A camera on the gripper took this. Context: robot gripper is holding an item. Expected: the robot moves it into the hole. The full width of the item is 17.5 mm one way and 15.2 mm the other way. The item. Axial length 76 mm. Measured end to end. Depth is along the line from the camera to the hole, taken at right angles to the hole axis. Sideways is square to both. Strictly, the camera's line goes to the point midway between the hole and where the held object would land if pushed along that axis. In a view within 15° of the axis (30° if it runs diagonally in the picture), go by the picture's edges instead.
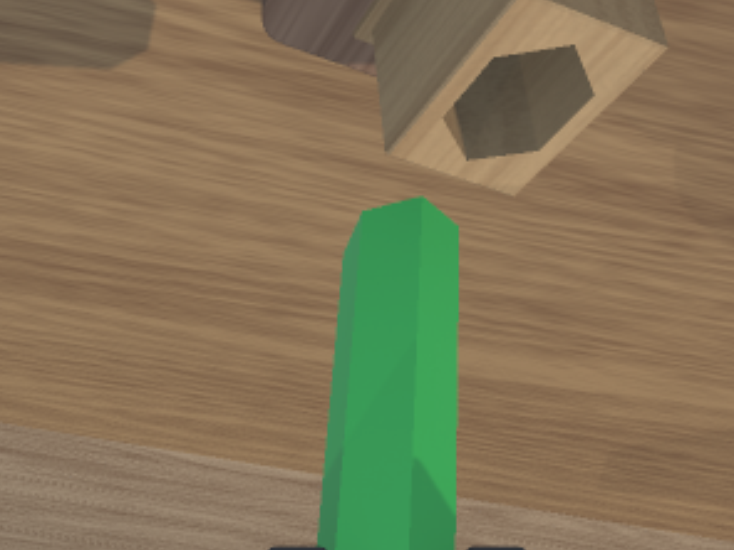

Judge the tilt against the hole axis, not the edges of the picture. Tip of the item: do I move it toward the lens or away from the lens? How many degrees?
Toward the lens, 6.2°
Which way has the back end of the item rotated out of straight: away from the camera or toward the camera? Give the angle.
Toward the camera, 6.2°
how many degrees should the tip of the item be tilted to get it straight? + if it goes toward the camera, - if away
+6.2°
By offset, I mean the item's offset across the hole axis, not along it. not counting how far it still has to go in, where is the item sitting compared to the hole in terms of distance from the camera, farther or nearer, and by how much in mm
farther, 15 mm
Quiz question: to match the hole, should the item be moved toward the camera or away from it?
Toward it
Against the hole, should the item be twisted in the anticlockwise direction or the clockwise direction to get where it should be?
clockwise
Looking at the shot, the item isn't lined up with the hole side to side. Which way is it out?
Left
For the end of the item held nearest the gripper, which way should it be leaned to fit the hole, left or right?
right
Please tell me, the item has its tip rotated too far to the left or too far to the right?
Too far to the right.
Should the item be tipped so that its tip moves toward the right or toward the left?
Its tip should move toward the left.
